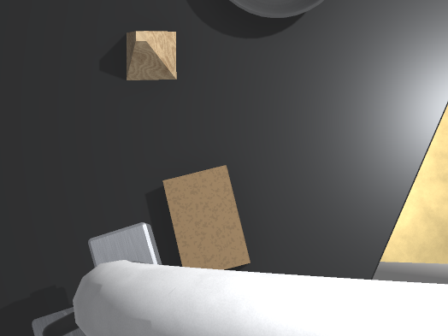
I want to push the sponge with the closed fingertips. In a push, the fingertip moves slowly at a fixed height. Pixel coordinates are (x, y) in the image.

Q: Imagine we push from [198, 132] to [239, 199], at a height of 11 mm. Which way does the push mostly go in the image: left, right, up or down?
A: down

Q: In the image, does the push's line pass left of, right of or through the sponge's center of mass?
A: Right of it

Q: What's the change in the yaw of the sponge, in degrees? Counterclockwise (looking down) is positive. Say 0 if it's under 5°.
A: -31
